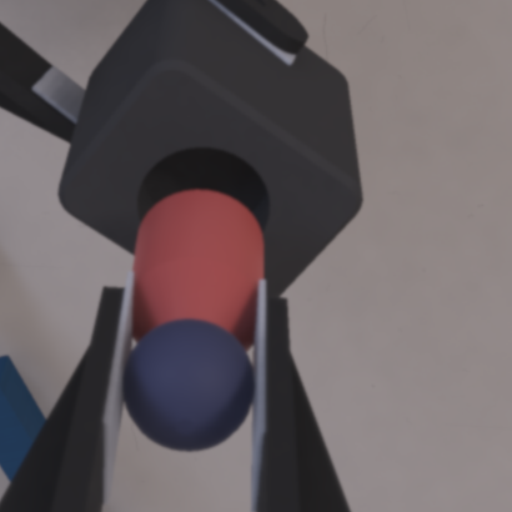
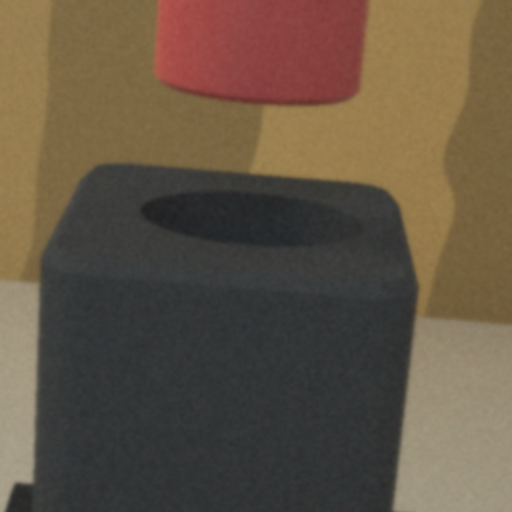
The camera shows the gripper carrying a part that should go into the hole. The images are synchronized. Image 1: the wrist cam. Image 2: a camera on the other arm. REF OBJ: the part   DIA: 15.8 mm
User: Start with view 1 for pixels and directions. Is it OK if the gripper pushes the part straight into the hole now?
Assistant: Yes. It's lined up and straight, so slide it straight in.

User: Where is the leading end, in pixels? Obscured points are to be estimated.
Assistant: (200, 243)

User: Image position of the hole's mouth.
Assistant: (203, 206)

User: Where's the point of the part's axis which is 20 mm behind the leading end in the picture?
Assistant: (192, 335)

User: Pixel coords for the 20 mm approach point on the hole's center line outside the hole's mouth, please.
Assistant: (196, 289)

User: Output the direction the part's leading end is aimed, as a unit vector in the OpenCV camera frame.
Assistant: [0.02, -0.53, 0.85]

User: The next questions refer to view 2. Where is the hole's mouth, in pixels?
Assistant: (252, 217)

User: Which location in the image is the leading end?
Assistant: (257, 87)

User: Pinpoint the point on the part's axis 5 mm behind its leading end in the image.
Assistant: (262, 20)

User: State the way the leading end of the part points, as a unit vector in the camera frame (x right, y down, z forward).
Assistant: [-0.08, 0.92, 0.38]

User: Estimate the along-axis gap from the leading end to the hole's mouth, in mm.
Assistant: 10.2

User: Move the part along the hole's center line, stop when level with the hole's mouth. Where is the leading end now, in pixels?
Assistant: (247, 218)

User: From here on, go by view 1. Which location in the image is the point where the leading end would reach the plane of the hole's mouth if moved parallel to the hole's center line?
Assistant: (203, 203)
